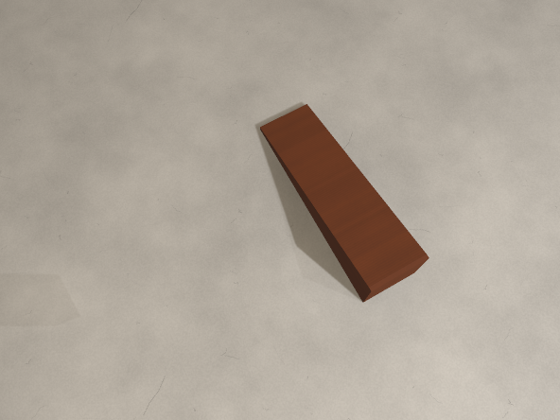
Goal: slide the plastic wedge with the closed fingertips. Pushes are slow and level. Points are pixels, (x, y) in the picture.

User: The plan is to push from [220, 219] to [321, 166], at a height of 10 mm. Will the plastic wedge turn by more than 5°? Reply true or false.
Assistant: true

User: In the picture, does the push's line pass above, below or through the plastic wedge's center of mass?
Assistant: Above it

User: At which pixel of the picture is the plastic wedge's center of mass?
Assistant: [349, 214]

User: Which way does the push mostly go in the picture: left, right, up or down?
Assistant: right
